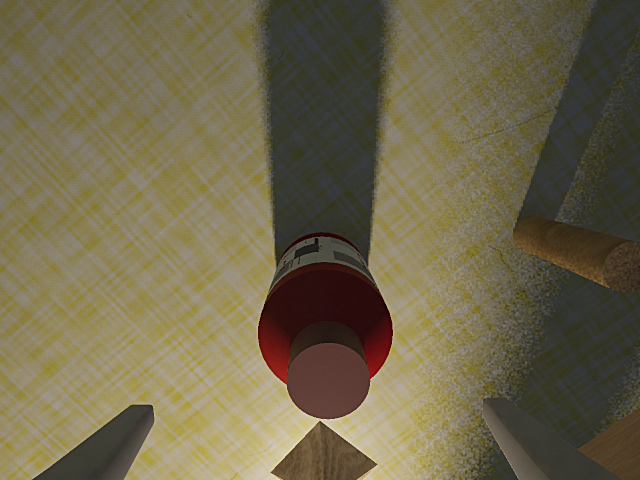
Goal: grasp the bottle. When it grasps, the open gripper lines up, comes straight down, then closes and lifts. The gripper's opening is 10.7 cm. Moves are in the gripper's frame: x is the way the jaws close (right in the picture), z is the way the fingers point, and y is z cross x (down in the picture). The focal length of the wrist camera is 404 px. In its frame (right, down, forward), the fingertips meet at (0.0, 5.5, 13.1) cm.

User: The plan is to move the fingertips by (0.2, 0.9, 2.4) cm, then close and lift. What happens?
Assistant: It slips out as the fingers close.

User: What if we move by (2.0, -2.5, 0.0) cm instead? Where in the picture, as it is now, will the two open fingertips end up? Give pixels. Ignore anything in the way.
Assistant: (211, 342) and (552, 335)

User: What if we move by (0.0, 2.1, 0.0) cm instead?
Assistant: (159, 470) and (478, 463)
